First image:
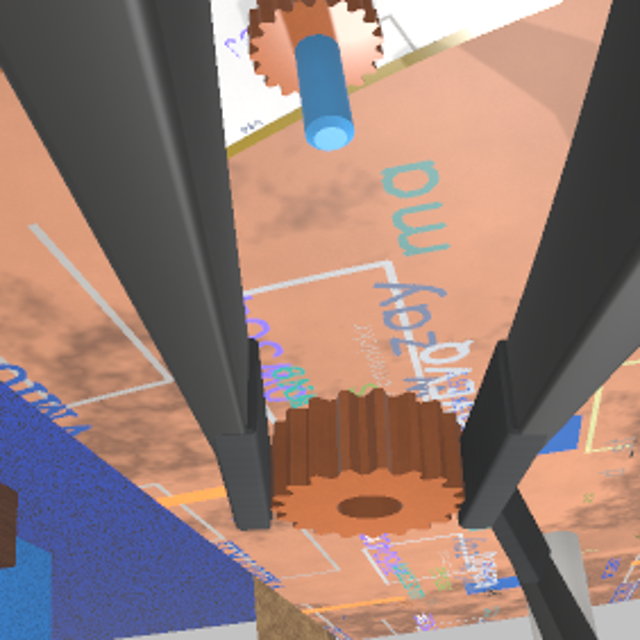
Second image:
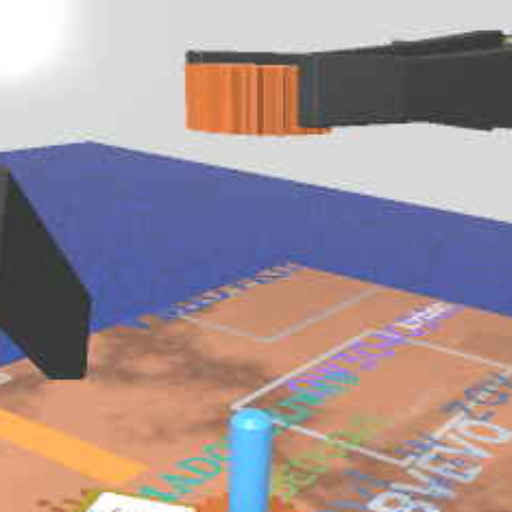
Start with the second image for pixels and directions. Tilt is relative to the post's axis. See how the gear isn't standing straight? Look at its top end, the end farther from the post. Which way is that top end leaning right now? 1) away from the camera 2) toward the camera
1
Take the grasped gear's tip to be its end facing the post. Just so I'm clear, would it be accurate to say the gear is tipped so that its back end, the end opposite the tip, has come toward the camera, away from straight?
No
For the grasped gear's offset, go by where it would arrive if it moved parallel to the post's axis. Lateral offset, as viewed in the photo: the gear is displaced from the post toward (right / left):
Left
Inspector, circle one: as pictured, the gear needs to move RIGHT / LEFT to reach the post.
Right
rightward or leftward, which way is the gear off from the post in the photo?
leftward
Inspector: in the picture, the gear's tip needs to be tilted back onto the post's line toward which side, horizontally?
Left
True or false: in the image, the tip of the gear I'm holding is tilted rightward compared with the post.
True
